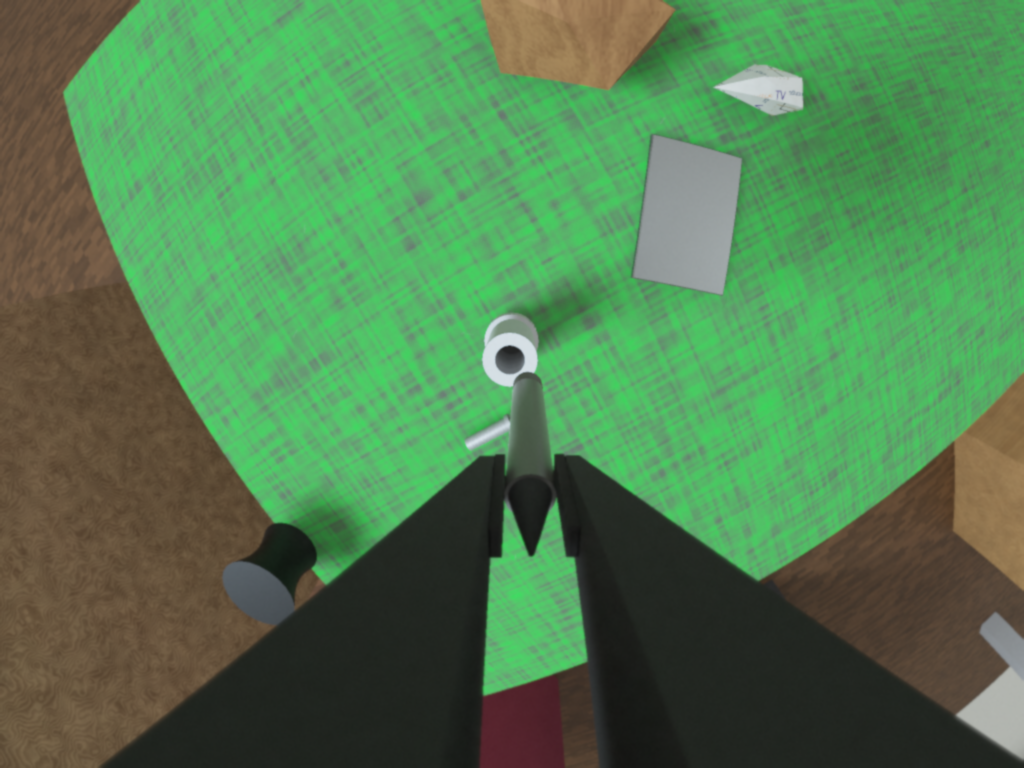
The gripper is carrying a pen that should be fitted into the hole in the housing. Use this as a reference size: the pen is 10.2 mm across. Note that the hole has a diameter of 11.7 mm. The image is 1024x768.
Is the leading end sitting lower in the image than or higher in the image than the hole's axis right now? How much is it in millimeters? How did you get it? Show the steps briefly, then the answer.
Leading end at (527, 385), hole at (509, 360)
Gap along the axis ≈ 18.8 mm
Pushed straight in, it lands at (526, 371)
Its miss has a component of 11.4 px down in the image
Scale that way ≈ 2.52 px/mm
Offset = 11.4 / 2.52 = 4.5 mm
Final answer: Lower, 4.5 mm
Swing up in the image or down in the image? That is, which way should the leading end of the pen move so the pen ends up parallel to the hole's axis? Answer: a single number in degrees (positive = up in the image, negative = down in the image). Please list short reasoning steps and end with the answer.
Leading end at (527, 385)
50 mm back along its center line: (529, 443)
If it were straight, that would be at (531, 441)
The difference has a component of 2.3 px down in the image
At about 3.73 px/mm, that's 2.3 / 3.73 = 0.6 mm
Its tail end leans asin(0.6 / 50) = 1° that way, so its leading end points up in the image
Final answer: -1
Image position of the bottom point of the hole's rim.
(509, 374)
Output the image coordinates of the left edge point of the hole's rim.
(494, 360)
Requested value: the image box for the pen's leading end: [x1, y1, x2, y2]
[515, 373, 539, 396]
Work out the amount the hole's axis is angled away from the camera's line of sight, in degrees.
13°
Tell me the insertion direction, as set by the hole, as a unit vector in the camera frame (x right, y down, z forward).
[0.01, -0.28, 0.96]
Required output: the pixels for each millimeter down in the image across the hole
2.5
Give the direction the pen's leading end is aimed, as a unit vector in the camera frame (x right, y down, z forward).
[0.02, -0.30, 0.95]
